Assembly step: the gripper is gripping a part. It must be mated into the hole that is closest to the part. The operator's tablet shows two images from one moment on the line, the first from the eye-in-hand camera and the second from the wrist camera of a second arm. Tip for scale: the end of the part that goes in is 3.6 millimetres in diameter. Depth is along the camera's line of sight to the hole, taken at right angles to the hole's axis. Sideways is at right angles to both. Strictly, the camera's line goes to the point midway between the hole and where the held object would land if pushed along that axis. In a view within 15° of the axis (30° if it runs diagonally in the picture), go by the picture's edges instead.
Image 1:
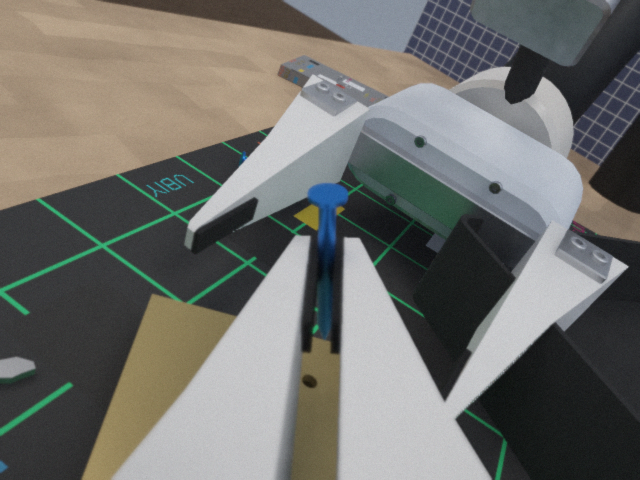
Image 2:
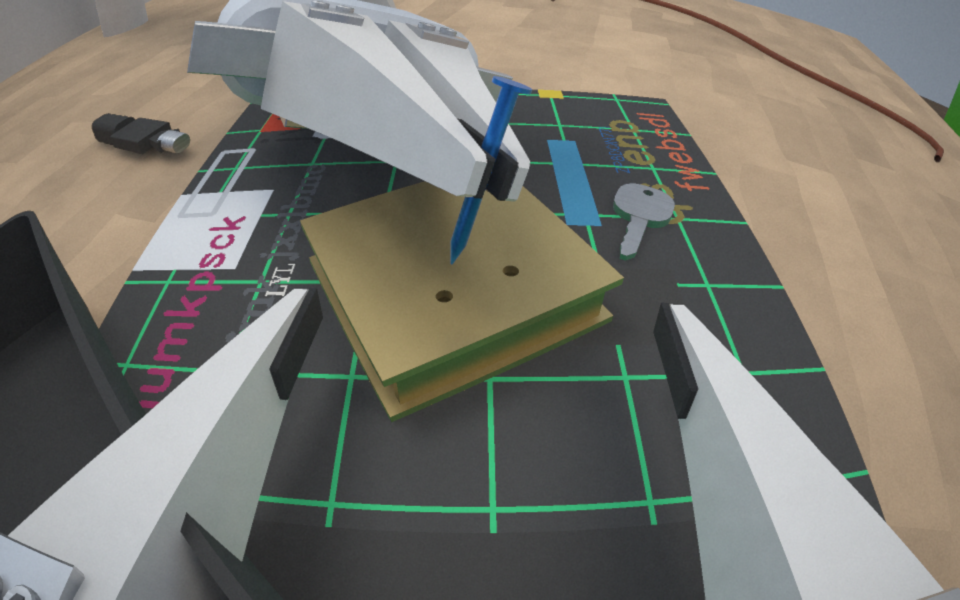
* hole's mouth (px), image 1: (309, 381)
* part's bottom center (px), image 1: (324, 339)
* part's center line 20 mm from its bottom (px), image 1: (325, 276)
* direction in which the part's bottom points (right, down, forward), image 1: [-0.01, 0.80, 0.60]
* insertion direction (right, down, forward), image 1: [-0.37, 0.78, 0.51]
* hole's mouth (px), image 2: (444, 296)
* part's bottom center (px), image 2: (451, 263)
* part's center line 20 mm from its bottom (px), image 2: (479, 181)
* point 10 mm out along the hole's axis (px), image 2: (443, 264)
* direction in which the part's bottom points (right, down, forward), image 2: [-0.30, 0.81, 0.50]
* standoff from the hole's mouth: 12.1 mm
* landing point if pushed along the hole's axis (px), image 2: (452, 302)
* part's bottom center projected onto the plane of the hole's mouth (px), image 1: (306, 371)

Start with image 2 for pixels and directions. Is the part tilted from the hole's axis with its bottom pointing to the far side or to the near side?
near side

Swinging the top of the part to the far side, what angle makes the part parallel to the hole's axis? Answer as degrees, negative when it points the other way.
-12.4

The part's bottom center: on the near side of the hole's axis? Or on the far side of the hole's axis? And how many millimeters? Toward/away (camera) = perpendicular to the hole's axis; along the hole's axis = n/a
2.2 mm to the near side

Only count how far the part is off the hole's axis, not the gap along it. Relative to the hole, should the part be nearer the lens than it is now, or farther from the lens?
Farther

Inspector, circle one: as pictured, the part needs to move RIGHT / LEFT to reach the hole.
Left

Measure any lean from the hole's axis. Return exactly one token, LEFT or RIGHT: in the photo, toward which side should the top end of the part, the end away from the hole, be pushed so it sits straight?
LEFT
